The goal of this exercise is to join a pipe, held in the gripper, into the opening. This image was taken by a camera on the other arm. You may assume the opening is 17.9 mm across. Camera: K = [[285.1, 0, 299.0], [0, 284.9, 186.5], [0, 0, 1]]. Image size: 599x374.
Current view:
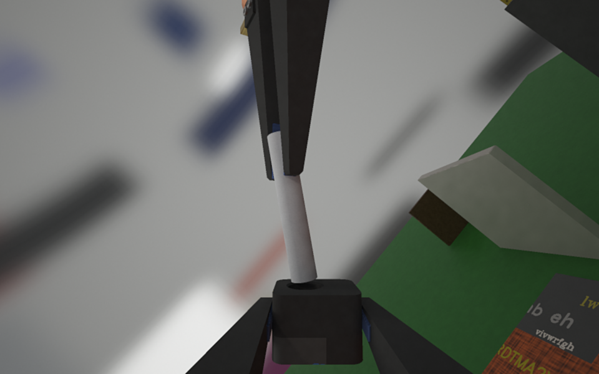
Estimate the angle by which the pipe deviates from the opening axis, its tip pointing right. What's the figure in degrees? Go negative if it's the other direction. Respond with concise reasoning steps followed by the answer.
Tip at (304, 278)
50 mm back along its center line: (288, 187)
If it were straight, that would be at (304, 186)
The difference has a component of 15.4 px left
At about 1.81 px/mm, that's 15.4 / 1.81 = 8.5 mm
Its tail end leans asin(8.5 / 50) = 10° that way, so its tip points right
=> 10
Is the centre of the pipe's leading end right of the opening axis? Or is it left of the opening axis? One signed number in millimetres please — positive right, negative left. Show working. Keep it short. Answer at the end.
Tip at (304, 278), opening at (305, 285)
Gap along the axis ≈ 2.8 mm
Pushed straight in, it lands at (304, 284)
Its miss has a component of 0.6 px left
Scale that way ≈ 1.88 px/mm
Offset = 0.6 / 1.88 = 0.3 mm
=> -0.3
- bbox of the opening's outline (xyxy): [288, 281, 321, 289]
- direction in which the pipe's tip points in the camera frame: [0.17, 0.98, -0.07]
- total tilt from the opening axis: 10°
